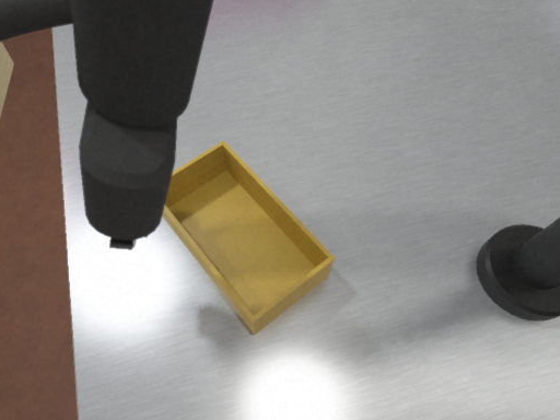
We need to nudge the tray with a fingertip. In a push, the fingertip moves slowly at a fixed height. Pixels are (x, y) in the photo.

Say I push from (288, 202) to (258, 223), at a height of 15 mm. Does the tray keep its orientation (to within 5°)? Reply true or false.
true
